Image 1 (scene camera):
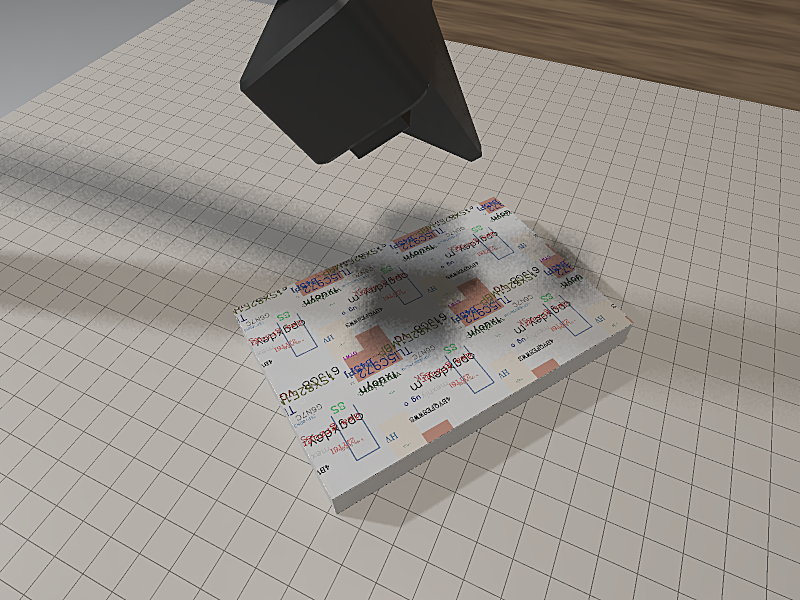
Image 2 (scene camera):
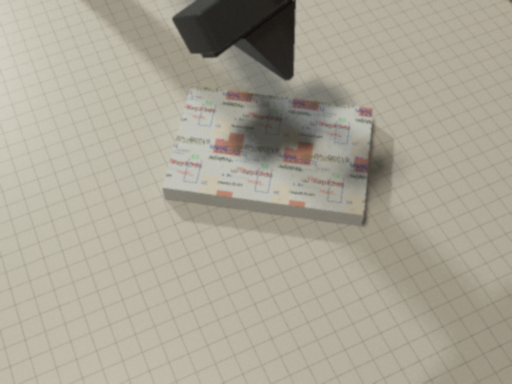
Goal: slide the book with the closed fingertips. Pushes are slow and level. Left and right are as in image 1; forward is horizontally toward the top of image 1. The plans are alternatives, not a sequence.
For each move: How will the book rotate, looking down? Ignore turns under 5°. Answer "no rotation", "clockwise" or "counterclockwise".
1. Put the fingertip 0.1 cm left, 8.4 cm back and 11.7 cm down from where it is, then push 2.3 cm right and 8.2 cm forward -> counterclockwise
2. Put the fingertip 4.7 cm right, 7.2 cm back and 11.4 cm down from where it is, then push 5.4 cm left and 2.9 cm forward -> clockwise
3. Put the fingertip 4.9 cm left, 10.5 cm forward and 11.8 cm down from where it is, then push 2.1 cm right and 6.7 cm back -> no rotation
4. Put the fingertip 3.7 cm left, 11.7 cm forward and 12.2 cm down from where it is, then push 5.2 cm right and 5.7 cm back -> clockwise
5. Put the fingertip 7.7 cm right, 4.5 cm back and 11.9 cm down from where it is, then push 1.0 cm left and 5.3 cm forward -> counterclockwise
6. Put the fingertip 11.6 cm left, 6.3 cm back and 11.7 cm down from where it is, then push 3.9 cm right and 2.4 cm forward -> no rotation
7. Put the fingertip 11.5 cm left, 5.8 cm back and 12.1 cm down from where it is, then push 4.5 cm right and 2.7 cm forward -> no rotation
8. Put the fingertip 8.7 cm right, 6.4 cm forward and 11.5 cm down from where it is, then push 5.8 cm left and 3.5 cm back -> no rotation
